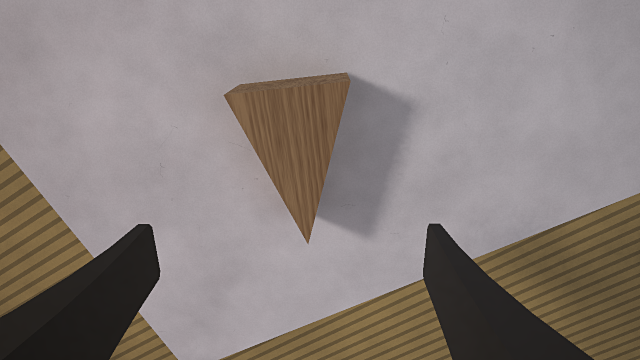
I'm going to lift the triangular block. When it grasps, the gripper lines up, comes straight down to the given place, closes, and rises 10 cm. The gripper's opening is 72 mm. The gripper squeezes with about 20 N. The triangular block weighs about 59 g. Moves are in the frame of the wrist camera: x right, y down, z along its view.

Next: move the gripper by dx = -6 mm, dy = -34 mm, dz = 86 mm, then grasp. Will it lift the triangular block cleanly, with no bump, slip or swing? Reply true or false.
false
